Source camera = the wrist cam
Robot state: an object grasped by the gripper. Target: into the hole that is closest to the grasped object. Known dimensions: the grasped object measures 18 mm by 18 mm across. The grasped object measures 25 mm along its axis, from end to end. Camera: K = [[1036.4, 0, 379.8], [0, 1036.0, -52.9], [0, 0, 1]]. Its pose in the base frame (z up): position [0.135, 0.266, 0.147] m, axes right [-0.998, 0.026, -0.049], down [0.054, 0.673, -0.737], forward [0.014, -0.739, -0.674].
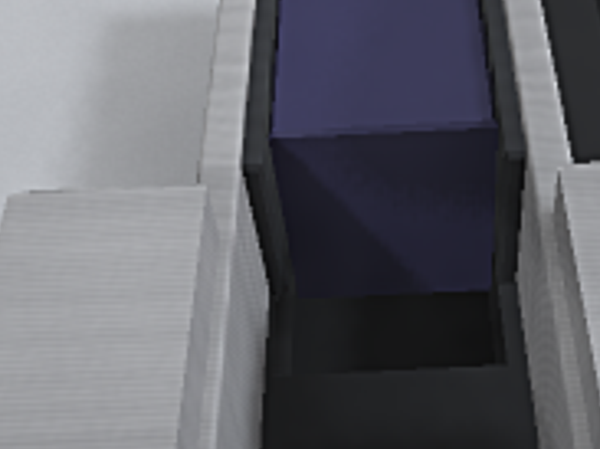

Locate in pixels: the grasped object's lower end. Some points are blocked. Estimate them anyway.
x=391, y=214
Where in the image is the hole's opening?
x=386, y=264
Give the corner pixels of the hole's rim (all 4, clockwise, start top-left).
x=282, y=179, x=484, y=169, x=507, y=365, x=272, y=376
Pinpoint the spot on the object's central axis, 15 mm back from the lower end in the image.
x=385, y=120
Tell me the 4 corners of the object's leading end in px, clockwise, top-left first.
x=308, y=148, x=469, y=140, x=485, y=288, x=303, y=296
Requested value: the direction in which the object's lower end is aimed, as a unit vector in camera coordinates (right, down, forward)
[0.05, 0.74, 0.67]
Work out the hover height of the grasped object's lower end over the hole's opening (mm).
10.3 mm
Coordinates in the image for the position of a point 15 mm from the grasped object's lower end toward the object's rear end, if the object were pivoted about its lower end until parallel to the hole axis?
x=384, y=120
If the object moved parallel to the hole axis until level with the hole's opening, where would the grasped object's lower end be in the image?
x=395, y=268
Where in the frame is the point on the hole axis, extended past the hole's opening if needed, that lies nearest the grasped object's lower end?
x=381, y=210
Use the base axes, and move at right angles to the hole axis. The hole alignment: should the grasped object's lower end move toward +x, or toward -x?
+x
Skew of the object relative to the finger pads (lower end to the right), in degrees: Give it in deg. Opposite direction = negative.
0
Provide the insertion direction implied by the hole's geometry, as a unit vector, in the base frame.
[0.00, 0.00, -1.00]
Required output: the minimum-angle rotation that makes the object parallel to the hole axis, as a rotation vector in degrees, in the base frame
[0, 0, 0]
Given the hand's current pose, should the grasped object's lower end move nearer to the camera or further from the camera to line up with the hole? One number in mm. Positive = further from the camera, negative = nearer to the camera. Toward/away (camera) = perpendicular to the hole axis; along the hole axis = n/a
0.5
